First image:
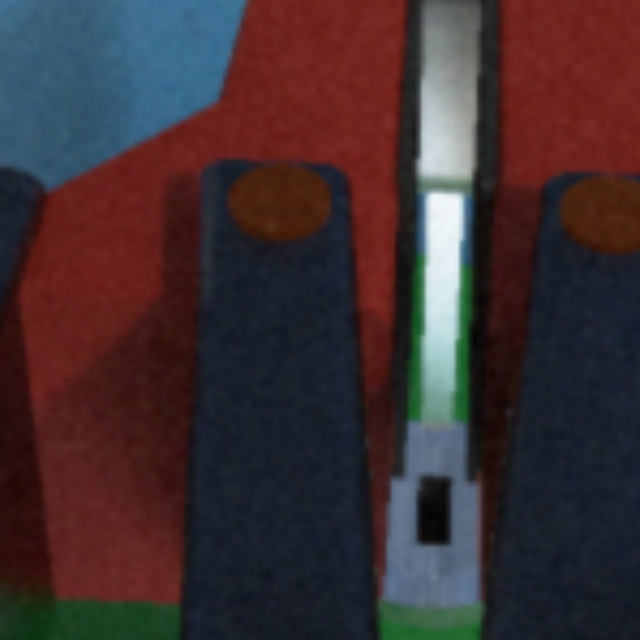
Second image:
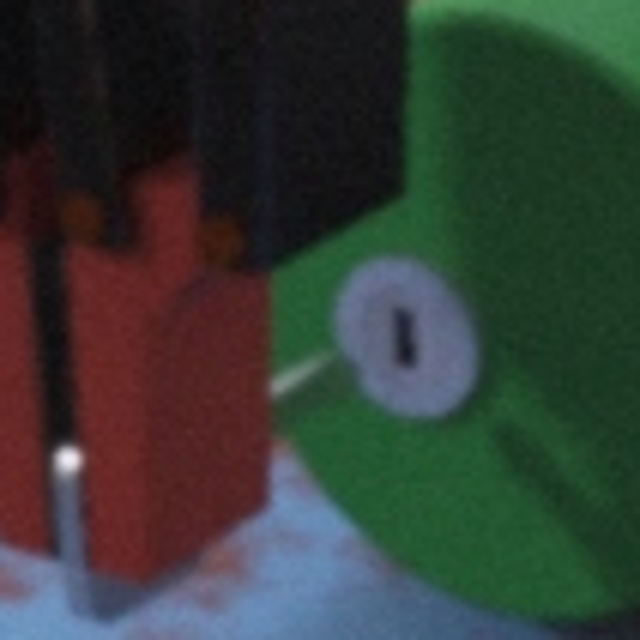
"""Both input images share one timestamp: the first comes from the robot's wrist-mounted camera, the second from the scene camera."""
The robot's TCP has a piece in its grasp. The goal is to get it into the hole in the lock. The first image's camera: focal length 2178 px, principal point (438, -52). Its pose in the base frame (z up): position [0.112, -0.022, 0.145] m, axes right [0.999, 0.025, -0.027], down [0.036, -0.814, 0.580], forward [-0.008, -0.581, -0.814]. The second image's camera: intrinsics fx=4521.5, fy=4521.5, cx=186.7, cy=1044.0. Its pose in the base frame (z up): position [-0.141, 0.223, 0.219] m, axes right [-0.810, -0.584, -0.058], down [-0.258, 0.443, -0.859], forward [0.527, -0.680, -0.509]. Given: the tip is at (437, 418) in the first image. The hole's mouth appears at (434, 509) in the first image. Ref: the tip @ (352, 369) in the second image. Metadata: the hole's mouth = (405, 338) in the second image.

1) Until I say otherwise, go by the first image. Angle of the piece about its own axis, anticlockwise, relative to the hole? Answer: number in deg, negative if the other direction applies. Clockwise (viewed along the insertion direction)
0.0
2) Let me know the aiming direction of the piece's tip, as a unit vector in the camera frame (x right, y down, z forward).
[-0.03, 0.81, 0.58]
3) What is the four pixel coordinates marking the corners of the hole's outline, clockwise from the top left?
(418, 475), (452, 476), (450, 546), (415, 544)
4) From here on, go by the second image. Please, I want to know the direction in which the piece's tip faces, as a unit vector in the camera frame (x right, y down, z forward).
[0.58, -0.44, 0.68]
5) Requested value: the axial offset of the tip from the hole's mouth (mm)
10.0
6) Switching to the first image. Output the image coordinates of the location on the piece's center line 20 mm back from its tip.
(444, 210)
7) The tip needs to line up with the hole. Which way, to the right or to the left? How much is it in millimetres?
0.0 mm
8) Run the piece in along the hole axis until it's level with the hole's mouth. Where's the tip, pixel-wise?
(433, 512)
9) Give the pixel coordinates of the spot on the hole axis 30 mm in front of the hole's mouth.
(444, 208)
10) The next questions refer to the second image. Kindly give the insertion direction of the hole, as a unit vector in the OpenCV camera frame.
[0.58, -0.44, 0.68]
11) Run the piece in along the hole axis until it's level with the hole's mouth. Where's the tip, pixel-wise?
(405, 337)
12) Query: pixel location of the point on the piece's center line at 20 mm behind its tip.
(241, 436)
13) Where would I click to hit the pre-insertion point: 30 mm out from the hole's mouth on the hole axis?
(242, 438)
